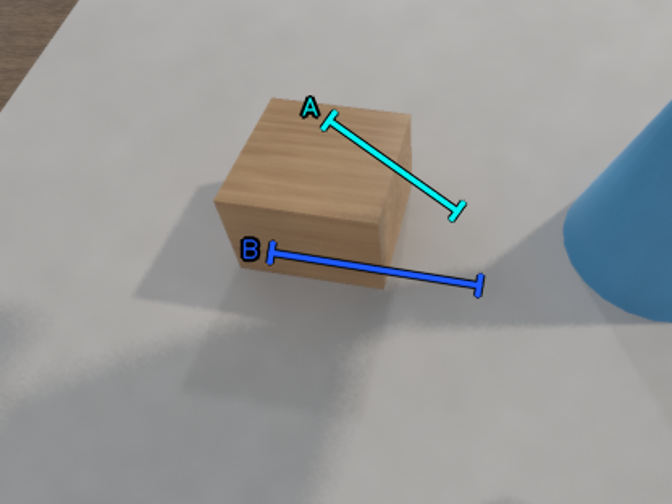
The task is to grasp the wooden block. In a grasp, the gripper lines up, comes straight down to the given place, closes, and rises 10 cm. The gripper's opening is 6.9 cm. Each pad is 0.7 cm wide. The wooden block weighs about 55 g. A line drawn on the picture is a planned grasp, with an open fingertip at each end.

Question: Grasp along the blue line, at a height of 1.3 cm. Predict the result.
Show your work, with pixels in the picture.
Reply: Open fingertips: [271, 252] and [479, 285]
Way in: a finger hits the wooden block at [255, 207].
Answer: A finger hits the wooden block on the way in.
